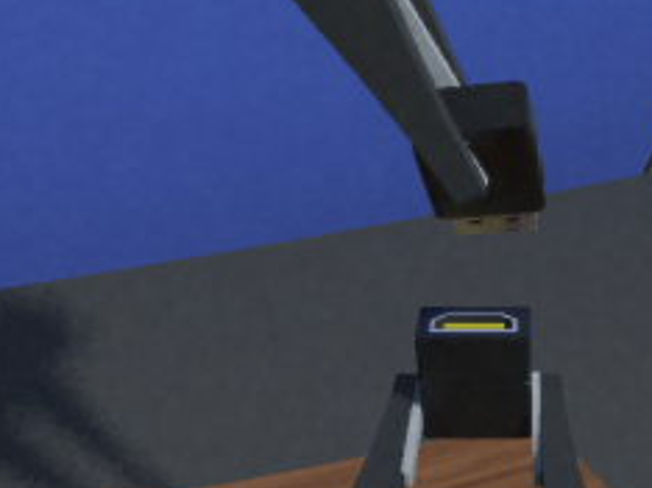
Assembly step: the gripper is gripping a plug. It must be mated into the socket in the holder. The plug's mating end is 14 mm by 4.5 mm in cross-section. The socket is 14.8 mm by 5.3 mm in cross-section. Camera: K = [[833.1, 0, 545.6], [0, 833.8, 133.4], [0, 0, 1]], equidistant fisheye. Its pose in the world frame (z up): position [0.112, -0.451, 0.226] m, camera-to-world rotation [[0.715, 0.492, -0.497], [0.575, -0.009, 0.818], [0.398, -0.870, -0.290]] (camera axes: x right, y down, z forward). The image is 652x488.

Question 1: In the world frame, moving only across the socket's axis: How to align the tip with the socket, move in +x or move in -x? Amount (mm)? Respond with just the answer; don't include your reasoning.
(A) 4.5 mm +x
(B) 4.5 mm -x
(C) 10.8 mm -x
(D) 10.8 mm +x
B
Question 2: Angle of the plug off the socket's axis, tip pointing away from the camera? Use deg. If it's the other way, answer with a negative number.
34
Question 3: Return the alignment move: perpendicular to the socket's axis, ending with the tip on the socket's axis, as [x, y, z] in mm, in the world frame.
[-4.5, -1.7, -2.0]
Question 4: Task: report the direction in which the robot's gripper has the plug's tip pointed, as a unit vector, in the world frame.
[-0.04, 0.69, -0.72]
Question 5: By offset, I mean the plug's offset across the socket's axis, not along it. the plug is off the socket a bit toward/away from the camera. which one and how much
toward, 1.9 mm
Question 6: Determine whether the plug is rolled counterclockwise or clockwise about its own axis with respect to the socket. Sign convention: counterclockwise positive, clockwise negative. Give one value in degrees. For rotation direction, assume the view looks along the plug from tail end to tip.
0
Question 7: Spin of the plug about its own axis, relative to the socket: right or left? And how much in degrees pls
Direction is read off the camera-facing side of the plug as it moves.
0°
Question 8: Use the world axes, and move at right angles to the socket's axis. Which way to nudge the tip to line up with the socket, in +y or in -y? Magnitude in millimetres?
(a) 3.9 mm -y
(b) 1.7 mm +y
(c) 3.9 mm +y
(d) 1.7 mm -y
d
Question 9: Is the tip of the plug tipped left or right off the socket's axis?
Right
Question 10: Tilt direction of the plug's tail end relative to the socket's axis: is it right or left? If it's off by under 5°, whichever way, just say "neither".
Left
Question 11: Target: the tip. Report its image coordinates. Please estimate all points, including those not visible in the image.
[496, 222]
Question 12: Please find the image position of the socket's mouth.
[473, 322]
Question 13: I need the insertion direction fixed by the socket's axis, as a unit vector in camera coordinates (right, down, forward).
[0.00, 0.95, 0.32]
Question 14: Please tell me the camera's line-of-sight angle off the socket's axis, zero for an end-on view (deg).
58°
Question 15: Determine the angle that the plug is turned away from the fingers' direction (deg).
40°
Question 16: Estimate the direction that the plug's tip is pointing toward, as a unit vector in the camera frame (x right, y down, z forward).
[0.08, 0.60, 0.80]
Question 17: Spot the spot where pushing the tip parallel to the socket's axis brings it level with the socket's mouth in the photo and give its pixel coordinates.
[499, 326]
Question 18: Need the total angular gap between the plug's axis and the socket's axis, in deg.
34°
